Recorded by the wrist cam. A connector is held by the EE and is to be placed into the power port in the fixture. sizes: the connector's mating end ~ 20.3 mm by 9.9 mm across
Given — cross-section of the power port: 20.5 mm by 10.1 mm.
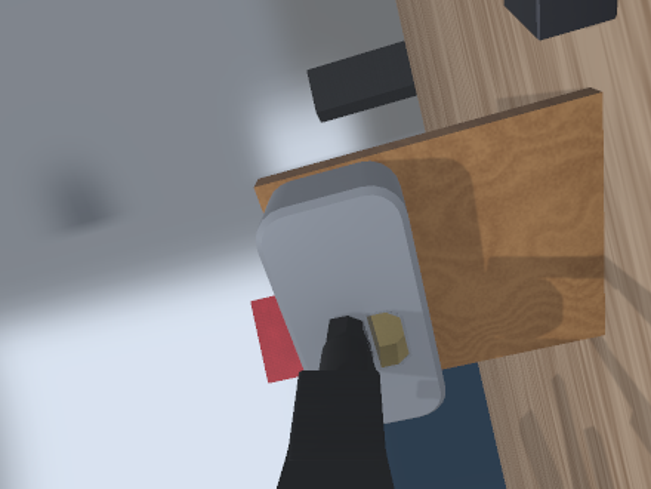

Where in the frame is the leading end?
[353, 341]
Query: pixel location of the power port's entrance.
[389, 339]
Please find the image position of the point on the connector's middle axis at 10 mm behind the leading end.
[351, 361]
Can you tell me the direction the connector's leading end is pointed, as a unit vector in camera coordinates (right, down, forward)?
[0.06, -0.60, 0.79]
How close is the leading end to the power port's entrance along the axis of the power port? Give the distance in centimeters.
0.11 cm
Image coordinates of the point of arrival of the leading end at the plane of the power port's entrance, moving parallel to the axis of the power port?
[353, 339]
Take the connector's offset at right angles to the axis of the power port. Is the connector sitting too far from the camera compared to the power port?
No
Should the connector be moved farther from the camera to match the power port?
Yes
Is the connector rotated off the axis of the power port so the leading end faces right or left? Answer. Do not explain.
right
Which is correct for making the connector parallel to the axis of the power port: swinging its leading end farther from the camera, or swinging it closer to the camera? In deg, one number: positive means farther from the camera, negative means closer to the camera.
4
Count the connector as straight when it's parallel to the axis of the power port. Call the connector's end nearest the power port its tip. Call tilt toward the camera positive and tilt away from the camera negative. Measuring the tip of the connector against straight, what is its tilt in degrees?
+4°
